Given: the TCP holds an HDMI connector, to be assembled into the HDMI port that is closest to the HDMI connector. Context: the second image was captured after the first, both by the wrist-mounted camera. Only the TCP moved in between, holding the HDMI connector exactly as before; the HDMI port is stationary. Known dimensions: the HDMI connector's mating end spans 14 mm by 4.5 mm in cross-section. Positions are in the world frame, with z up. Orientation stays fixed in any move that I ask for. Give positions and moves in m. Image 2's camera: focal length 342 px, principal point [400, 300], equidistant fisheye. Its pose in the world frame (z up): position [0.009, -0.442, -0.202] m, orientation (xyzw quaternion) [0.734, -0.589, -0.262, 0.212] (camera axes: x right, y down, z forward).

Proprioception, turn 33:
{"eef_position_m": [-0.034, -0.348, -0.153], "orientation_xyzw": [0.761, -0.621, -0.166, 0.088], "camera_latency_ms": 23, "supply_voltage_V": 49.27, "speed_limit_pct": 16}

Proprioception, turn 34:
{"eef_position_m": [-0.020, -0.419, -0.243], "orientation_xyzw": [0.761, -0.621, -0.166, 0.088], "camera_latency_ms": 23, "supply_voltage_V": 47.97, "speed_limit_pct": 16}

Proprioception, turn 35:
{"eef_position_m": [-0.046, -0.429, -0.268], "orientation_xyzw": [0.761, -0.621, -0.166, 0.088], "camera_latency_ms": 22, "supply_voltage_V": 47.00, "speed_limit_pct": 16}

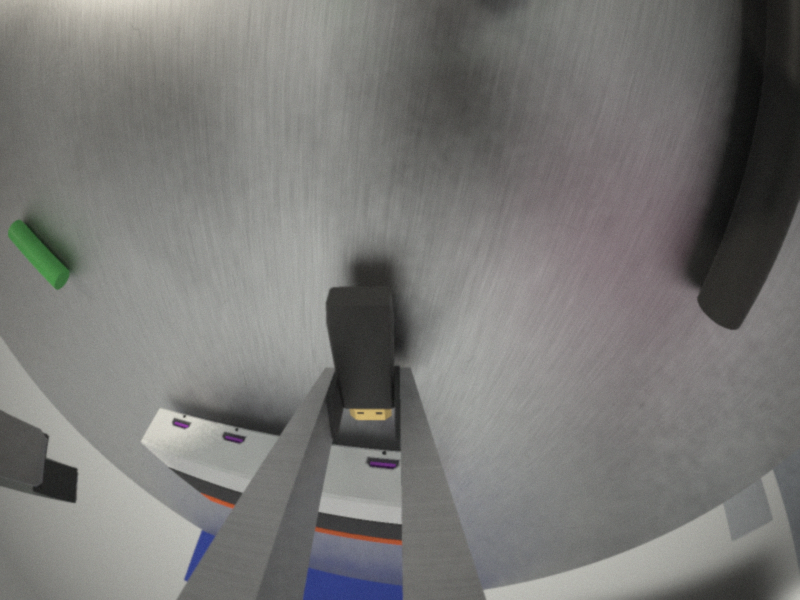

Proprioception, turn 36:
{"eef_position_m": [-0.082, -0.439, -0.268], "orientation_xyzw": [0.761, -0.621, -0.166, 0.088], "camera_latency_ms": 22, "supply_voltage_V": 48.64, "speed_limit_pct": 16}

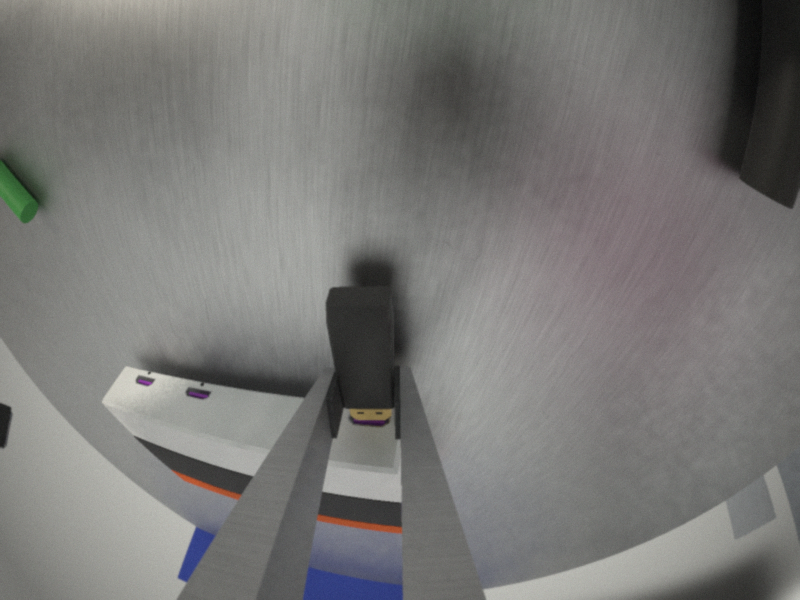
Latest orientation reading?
[0.761, -0.621, -0.166, 0.088]

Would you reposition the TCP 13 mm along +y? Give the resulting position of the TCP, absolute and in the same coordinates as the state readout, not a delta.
[-0.082, -0.426, -0.268]

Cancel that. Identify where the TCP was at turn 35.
[-0.046, -0.429, -0.268]
